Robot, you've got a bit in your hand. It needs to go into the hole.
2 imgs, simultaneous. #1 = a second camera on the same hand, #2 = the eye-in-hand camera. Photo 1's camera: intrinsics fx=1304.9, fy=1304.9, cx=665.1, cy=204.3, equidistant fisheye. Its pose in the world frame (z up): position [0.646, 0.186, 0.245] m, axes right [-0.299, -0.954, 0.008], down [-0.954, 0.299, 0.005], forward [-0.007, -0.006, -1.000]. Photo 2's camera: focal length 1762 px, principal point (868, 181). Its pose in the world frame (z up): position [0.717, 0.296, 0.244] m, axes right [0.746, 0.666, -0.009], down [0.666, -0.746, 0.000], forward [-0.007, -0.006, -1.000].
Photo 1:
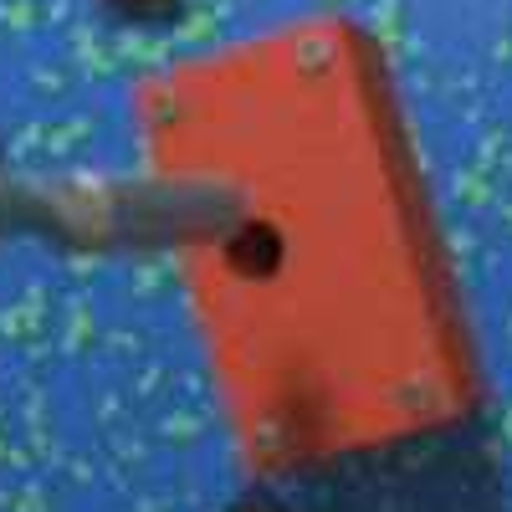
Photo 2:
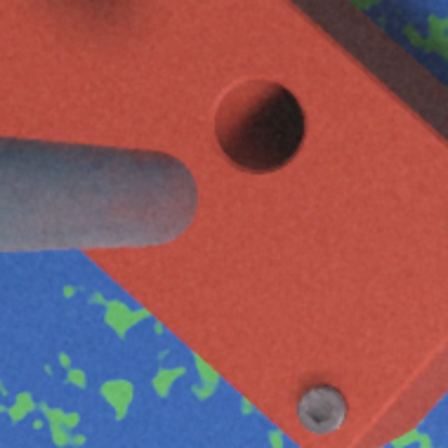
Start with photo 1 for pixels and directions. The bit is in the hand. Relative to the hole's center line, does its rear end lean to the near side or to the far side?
far side
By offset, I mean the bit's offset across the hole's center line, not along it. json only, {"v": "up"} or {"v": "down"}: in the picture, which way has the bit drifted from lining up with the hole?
{"v": "up"}
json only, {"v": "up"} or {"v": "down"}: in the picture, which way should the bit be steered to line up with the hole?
{"v": "down"}
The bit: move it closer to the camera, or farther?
Farther
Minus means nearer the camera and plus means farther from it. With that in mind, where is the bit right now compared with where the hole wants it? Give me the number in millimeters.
-5 mm
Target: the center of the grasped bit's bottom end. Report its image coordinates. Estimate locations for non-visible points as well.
(219, 210)
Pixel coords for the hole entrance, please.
(252, 252)
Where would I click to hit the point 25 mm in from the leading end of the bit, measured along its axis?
(147, 211)
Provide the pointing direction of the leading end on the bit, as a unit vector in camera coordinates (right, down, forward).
[0.03, -0.01, 1.00]
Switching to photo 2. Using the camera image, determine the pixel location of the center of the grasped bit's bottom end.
(153, 198)
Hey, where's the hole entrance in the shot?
(257, 124)
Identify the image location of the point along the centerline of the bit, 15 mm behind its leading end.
(91, 196)
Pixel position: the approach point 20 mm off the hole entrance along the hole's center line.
(190, 118)
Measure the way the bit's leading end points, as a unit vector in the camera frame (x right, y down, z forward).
[-0.02, 0.02, 1.00]
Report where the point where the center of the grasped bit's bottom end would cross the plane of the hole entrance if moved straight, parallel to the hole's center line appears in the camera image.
(257, 195)
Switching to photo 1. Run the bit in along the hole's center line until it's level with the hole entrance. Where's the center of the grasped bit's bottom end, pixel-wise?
(277, 208)
